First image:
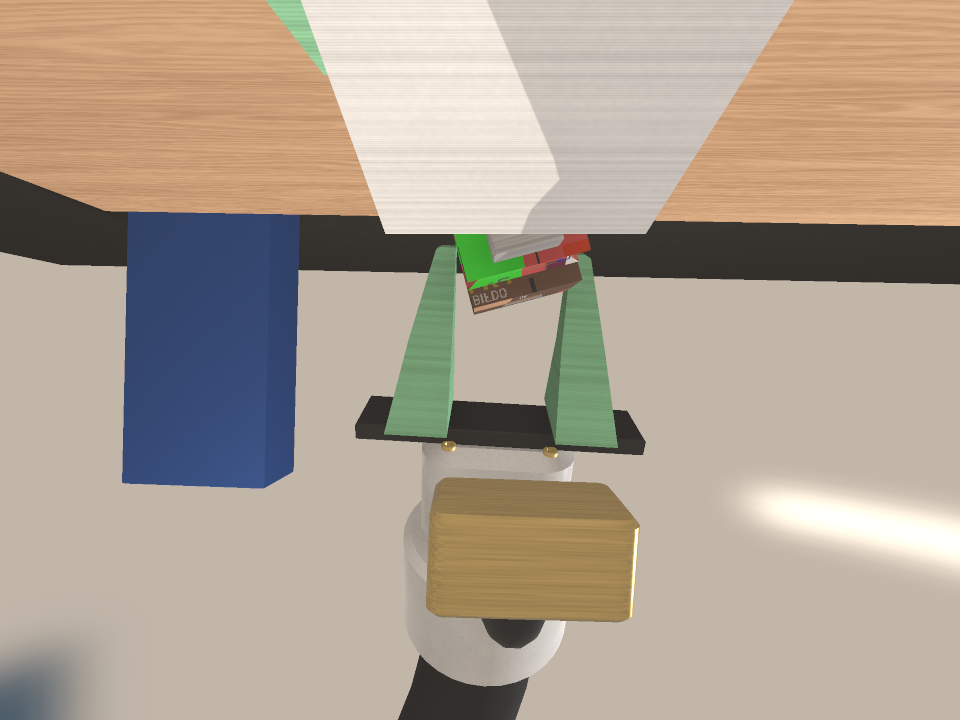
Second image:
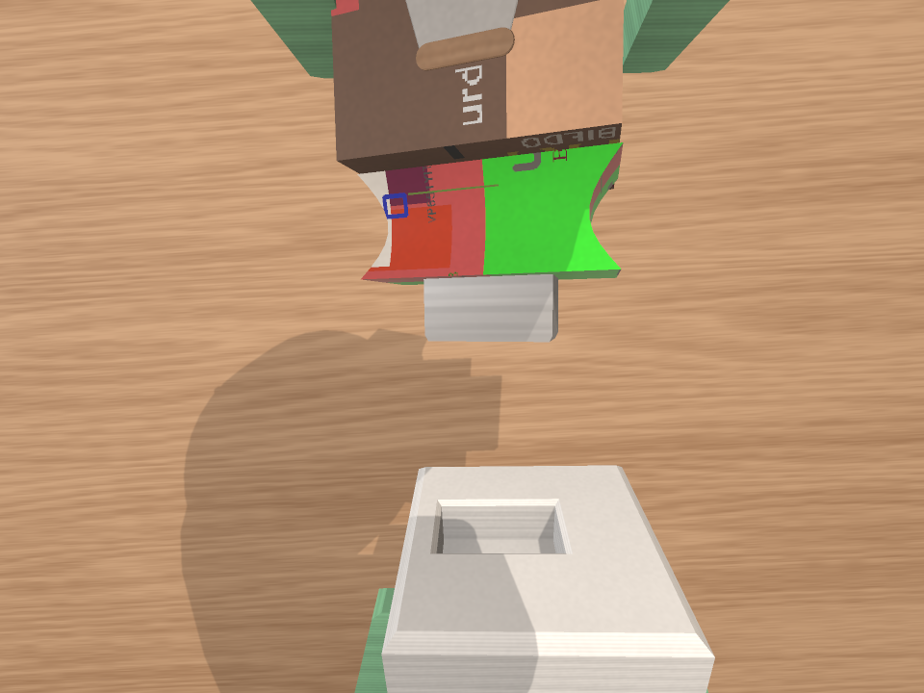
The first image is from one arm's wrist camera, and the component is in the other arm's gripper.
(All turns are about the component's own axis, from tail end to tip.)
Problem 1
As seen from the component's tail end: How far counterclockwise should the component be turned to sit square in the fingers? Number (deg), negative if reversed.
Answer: 18.1

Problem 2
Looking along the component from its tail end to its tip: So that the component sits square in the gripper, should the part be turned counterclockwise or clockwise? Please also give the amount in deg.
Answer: 18.1° counterclockwise

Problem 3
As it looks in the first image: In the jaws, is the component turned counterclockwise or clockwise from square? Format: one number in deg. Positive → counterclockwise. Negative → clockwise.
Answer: 18.1
